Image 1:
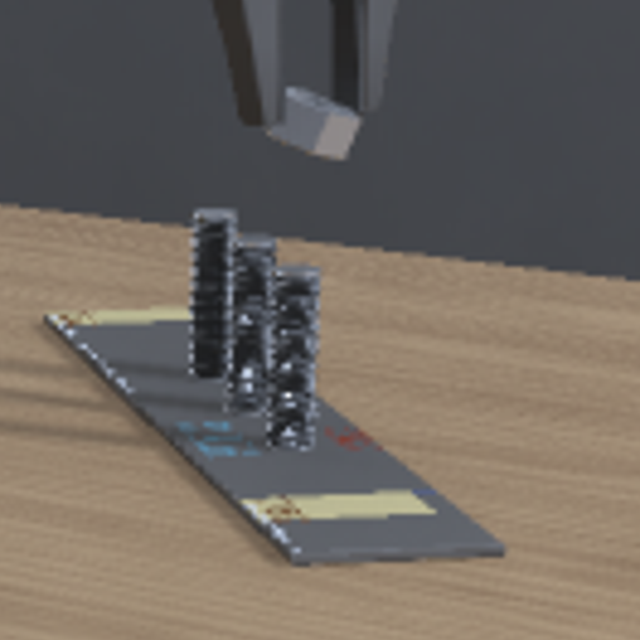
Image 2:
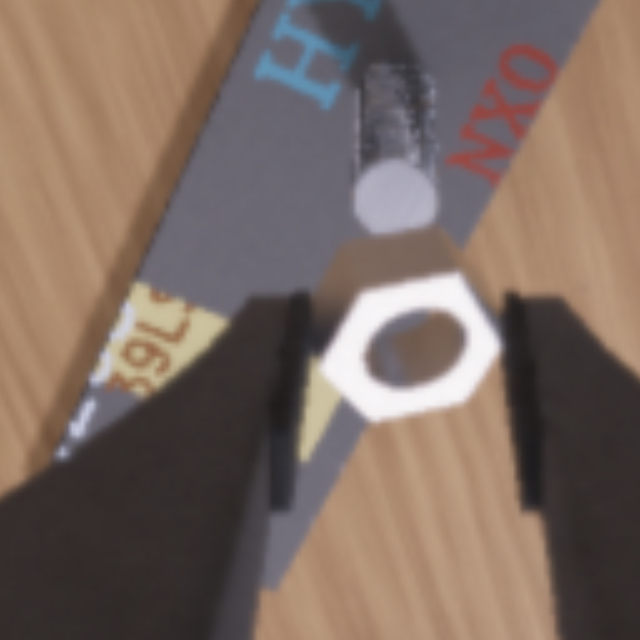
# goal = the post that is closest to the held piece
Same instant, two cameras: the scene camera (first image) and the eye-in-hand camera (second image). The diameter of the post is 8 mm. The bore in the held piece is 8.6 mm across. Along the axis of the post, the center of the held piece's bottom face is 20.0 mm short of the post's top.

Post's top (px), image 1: [296, 268]
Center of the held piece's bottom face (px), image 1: [300, 142]
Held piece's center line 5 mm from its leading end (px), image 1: [313, 112]
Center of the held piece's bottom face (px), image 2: [392, 293]
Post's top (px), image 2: [394, 200]
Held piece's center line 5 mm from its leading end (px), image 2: [409, 334]
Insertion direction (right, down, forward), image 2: [0.02, -0.47, 0.88]
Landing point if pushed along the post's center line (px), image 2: [394, 197]
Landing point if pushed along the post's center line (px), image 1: [295, 268]
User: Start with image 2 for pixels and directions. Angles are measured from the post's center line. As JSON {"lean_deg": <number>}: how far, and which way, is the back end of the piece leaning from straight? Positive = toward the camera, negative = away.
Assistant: {"lean_deg": -14}
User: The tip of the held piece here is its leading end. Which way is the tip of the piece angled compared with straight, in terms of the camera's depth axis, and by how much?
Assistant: Toward the camera, 14°
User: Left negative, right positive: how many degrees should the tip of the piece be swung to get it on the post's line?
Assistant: 16°
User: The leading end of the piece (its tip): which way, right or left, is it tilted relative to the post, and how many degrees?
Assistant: Left, 16°
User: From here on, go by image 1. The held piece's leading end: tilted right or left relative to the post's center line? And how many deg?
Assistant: Left, 21°
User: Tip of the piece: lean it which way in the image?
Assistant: Right
